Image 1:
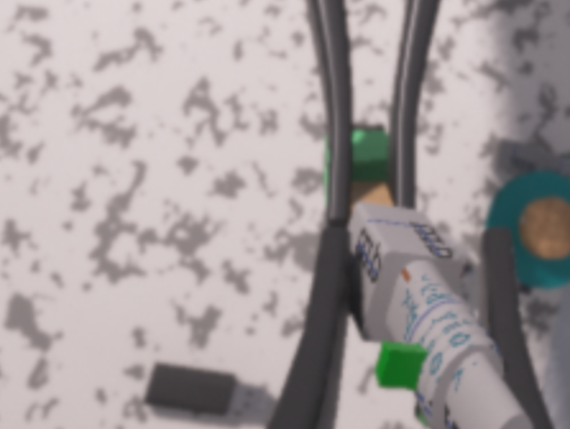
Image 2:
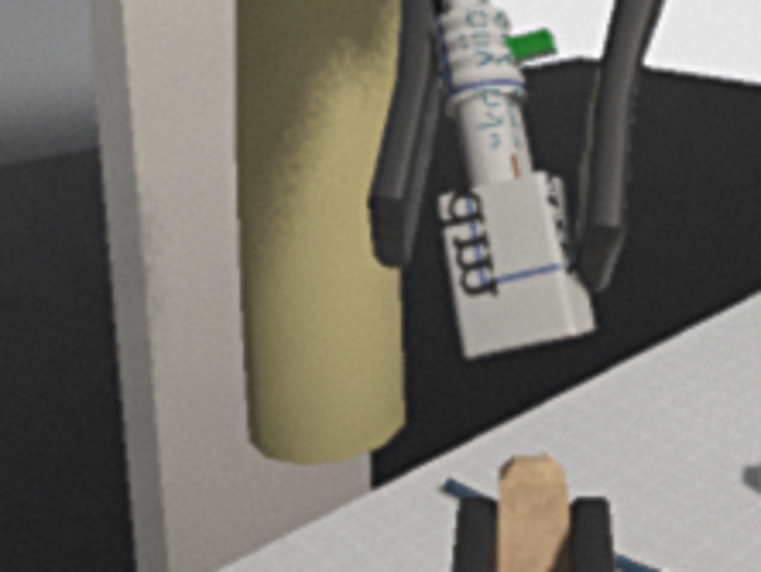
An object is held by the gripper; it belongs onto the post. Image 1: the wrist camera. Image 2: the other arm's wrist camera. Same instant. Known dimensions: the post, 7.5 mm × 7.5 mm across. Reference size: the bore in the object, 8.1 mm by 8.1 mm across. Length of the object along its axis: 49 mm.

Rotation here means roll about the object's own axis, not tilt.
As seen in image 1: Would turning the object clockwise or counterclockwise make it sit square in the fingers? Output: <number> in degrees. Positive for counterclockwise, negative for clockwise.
16
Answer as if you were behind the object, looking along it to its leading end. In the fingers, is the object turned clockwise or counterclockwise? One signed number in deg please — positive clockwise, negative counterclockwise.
16
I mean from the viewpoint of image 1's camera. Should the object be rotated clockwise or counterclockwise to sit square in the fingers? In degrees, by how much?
16 degrees counterclockwise
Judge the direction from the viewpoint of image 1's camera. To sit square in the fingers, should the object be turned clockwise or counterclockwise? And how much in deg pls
16 degrees counterclockwise
